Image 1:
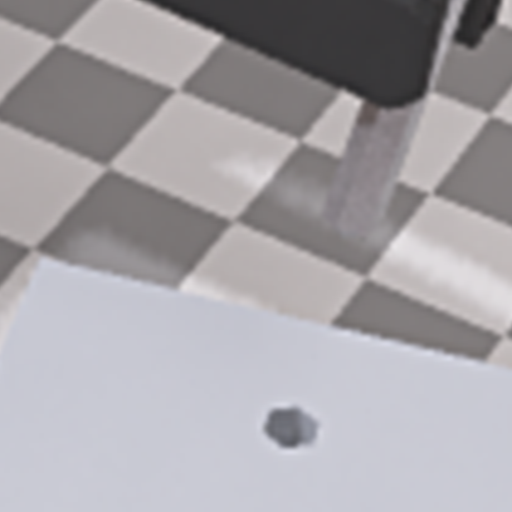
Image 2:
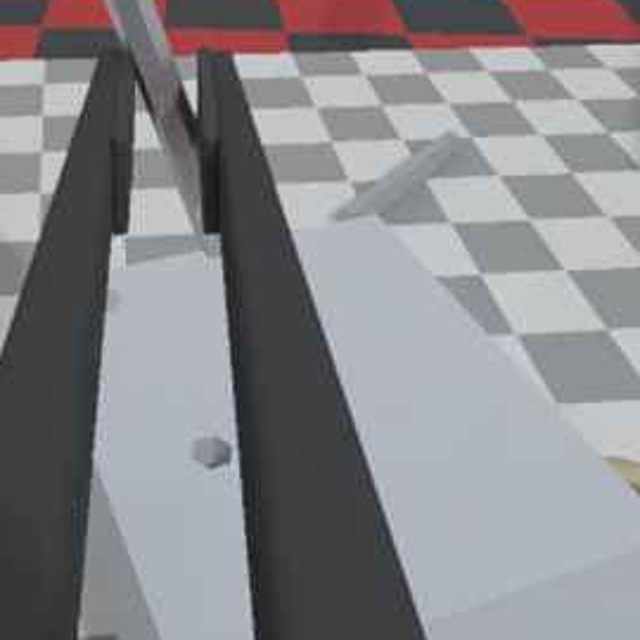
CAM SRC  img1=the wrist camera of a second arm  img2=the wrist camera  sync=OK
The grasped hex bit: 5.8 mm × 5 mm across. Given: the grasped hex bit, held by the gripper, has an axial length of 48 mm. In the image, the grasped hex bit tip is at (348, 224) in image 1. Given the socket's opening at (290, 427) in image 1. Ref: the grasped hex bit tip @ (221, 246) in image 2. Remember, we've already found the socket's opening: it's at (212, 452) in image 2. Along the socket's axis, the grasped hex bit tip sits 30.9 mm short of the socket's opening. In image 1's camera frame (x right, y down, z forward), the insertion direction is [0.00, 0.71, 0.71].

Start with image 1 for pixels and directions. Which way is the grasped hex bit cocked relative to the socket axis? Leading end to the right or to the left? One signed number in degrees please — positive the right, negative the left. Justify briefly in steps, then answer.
Leading end at (348, 224)
10 mm back along its center line: (382, 132)
If it were straight, that would be at (362, 145)
The difference has a component of 18.7 px to the right
At about 10.74 px/mm, that's 18.7 / 10.74 = 1.7 mm
Its top leans asin(1.7 / 10) = 10° that way, so its leading end points to the left
Final answer: -10
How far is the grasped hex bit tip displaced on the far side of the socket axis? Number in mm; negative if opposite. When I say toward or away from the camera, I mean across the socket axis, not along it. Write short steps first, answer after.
Image 1: leading end at (348, 224), socket at (290, 427)
Image 2: leading end at (221, 246), socket at (212, 452)
Let g be the gap along the axis, d the offset away from image 1's camera, and s the offset to the right in image 1
s ≈ 2.4 mm
In image 1 it looks 20.0 mm out along the axis: 0.7 g + 0.72 d = 20.0
In image 2 it looks 24.7 mm out along the axis: 0.73 g - 0.33 d + 0.6 s = 24.7
Solving: g = 30.9 mm, d = -2.2 mm
Final answer: -2.2
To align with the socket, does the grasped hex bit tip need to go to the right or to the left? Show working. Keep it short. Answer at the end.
Leading end at (348, 224), socket at (290, 427)
Gap along the axis ≈ 30.9 mm
Pushed straight in, it lands at (311, 444)
Its miss has a component of 23.5 px to the right
Scale that way ≈ 9.66 px/mm
Offset = 23.5 / 9.66 = 2.4 mm
Final answer: Left
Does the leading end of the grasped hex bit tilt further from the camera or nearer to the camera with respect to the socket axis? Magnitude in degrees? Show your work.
Leading end at (348, 224)
10 mm back along its center line: (382, 132)
If it were straight, that would be at (362, 145)
The difference has a component of 20.7 px further from the camera
At about 6.89 px/mm, that's 20.7 / 6.89 = 3.0 mm
Its top leans asin(3.0 / 10) = 17° that way, so its leading end points nearer to the camera
Final answer: 17° nearer
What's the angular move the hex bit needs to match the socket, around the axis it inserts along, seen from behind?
20 degrees counterclockwise
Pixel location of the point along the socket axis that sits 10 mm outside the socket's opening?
(301, 359)
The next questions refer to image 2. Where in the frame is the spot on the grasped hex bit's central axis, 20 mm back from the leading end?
(173, 120)
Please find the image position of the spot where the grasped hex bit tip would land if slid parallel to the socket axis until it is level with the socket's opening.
(216, 435)
